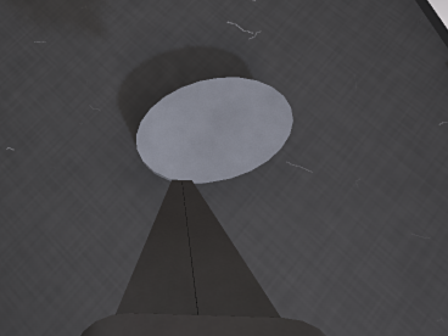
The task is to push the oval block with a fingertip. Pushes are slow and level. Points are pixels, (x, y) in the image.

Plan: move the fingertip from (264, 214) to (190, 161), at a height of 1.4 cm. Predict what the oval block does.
It slides, and turns clockwise by about 25° (seen from above).
